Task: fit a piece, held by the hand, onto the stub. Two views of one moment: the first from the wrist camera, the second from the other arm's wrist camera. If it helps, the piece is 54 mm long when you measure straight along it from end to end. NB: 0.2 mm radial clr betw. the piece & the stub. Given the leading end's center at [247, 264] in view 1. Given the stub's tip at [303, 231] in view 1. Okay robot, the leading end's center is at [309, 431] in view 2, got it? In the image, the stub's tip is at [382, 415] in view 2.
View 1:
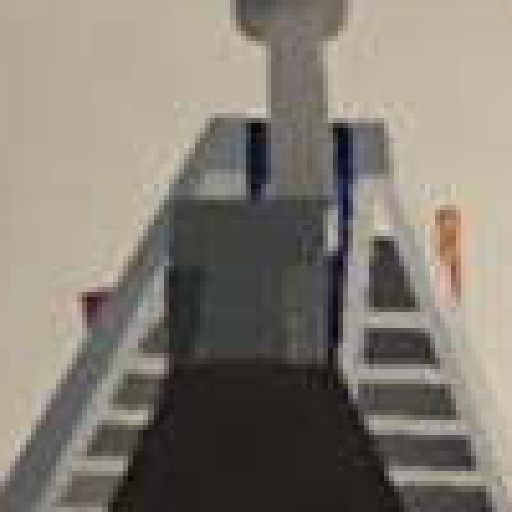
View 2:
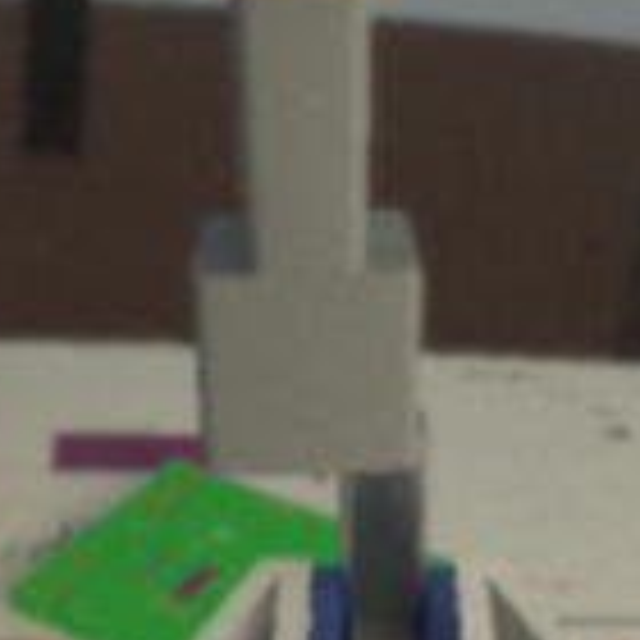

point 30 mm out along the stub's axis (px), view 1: [313, 442]
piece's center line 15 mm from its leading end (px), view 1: [246, 352]
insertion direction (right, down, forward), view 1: [0.00, -0.43, 0.90]
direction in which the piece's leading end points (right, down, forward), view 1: [0.00, -0.38, 0.93]
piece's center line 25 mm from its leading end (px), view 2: [300, 42]
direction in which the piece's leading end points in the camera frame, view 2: [0.01, 0.86, 0.51]
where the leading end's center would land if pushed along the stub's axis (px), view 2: [309, 439]
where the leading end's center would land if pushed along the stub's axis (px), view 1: [247, 261]

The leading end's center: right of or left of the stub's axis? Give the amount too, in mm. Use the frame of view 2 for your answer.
left, 4.8 mm

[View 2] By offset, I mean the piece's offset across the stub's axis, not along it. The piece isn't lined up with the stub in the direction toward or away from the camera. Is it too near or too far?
Too near

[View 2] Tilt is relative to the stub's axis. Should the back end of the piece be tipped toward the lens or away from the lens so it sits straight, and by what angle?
Toward the lens, 4°
